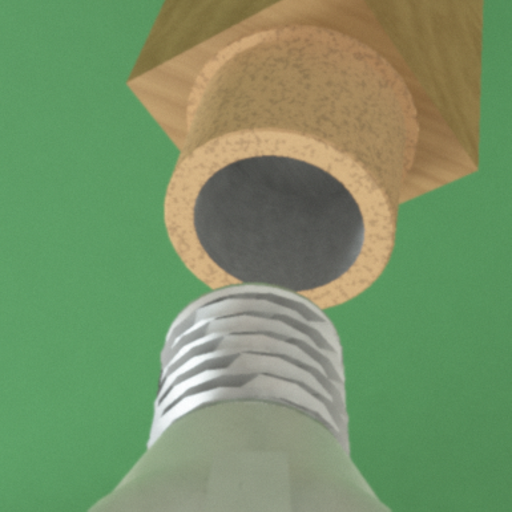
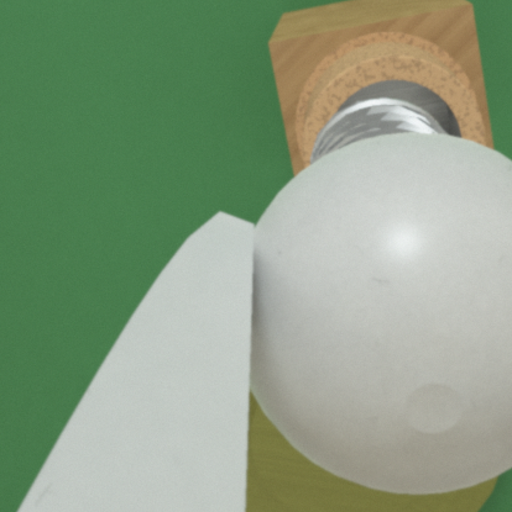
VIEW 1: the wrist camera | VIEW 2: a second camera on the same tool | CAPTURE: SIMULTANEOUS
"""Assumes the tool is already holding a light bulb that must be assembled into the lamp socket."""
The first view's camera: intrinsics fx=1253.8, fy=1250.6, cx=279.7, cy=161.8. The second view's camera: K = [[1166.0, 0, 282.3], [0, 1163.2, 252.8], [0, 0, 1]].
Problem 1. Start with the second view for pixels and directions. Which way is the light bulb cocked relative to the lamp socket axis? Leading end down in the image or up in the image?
Up
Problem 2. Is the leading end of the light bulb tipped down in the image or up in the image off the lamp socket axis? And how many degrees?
Up, 9°
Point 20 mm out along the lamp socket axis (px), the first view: (257, 312)
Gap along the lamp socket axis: 24.0 mm
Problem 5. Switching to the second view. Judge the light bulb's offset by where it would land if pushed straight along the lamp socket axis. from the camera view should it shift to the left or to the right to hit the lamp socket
to the right
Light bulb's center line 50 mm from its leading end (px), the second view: (408, 292)
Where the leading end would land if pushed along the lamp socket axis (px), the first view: (278, 245)
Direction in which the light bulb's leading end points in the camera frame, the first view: [0.01, -0.50, 0.87]
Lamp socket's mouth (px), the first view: (278, 226)
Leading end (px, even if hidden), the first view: (253, 351)
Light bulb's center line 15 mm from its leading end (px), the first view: (250, 423)
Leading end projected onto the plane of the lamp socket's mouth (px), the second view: (375, 140)
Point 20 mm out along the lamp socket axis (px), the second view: (399, 168)
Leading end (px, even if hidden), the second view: (381, 164)
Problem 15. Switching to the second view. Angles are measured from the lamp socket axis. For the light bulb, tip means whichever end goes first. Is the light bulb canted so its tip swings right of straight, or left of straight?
Left
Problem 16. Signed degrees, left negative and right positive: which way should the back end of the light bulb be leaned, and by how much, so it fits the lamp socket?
-2°
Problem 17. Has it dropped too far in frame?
No
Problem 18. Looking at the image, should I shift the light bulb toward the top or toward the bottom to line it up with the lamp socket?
Shift it toward the bottom of the image.
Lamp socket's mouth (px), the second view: (393, 147)
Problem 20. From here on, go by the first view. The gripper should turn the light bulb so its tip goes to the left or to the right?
So the tip goes to the right.
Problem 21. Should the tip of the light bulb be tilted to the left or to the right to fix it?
The tip should be tilted to the right.
